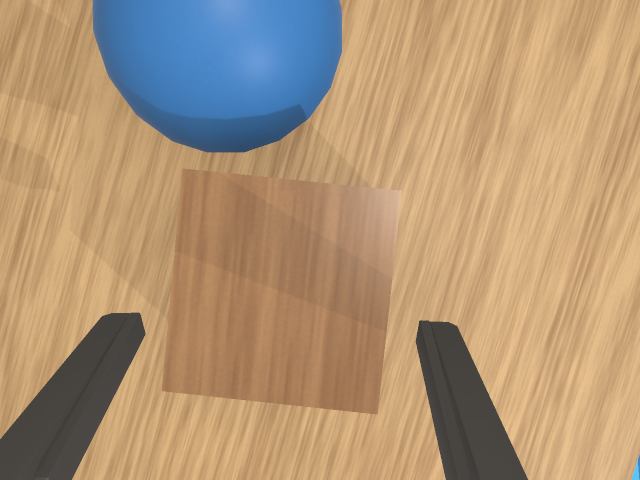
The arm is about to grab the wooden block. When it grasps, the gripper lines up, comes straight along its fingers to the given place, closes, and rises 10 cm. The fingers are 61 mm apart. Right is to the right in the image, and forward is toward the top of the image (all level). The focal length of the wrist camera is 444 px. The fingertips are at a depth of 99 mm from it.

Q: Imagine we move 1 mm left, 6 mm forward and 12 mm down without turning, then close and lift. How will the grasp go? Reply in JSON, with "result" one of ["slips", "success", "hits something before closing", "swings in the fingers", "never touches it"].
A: {"result": "success"}
